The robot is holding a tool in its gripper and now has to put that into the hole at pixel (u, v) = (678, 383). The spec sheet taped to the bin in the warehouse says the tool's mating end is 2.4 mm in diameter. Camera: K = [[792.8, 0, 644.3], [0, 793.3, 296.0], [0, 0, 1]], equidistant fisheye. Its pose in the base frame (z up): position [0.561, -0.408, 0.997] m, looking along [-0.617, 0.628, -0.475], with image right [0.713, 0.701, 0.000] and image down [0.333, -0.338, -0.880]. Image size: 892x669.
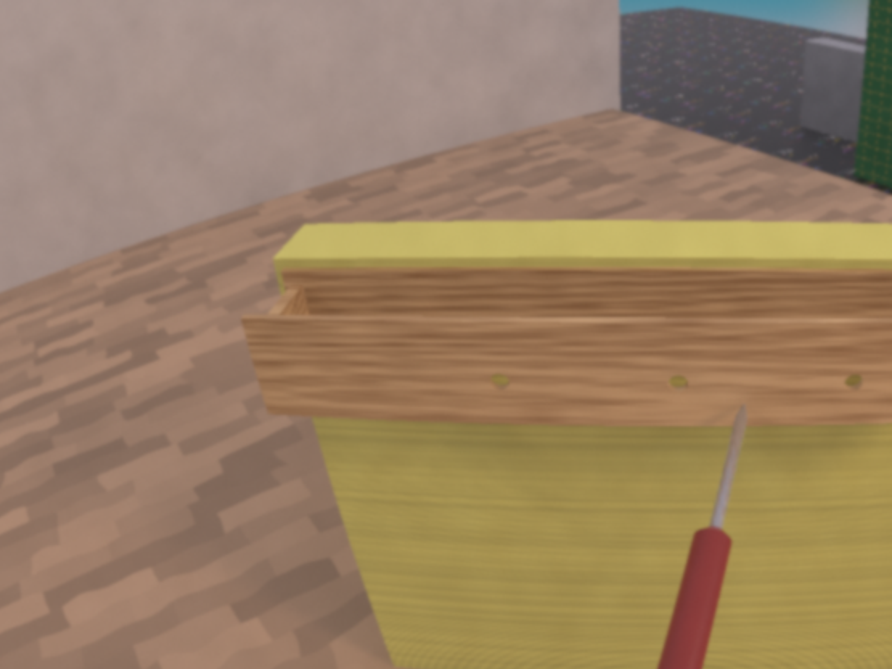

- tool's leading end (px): (744, 404)
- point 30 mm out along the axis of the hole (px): (682, 485)
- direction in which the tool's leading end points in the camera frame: [0.25, -0.63, 0.74]
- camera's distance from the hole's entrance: 15.7 cm
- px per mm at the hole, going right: 5.0
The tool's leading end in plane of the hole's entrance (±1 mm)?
yes
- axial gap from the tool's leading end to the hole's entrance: 0.2 mm
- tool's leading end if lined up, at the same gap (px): (678, 384)
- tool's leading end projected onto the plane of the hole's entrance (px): (744, 403)
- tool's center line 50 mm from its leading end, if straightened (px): (773, 594)
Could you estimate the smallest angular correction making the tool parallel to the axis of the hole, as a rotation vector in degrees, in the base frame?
[-9, -8, 14]
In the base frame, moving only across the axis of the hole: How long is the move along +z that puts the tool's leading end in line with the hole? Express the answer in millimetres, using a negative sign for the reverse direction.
+4.8
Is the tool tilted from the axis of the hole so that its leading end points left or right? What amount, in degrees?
right, 16°
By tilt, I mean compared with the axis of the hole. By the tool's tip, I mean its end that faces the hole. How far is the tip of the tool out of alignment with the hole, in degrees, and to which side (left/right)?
16 degrees, right
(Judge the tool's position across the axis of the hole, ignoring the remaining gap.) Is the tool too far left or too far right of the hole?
right
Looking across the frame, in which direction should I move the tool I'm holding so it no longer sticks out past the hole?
To the left.
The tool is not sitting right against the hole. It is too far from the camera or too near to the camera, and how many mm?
Too far from the camera, by 6.6 mm.
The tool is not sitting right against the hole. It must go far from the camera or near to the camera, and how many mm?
Near to the camera, by 6.6 mm.
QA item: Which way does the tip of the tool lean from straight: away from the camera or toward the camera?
The tip leans 10° toward the camera.
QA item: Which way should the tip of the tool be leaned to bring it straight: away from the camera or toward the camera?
The tip should be leaned 10° away from the camera.
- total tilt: 19°
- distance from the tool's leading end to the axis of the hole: 14.4 mm
